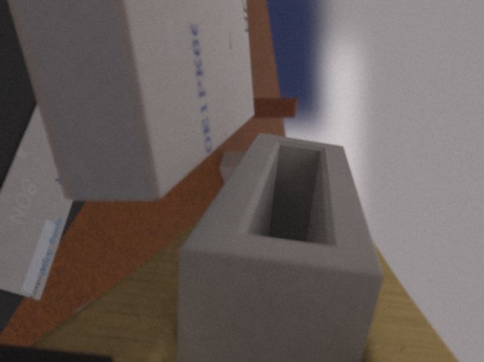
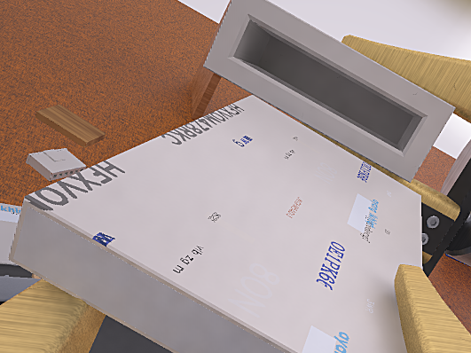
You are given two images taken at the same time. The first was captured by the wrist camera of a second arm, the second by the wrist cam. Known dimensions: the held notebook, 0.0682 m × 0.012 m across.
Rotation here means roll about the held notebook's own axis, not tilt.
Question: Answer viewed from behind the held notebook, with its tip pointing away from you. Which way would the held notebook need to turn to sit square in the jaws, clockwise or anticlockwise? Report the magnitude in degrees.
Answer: anticlockwise, 20°
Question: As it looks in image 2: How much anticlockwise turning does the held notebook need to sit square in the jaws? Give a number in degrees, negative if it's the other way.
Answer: 20
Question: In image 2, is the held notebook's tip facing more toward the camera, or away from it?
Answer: away
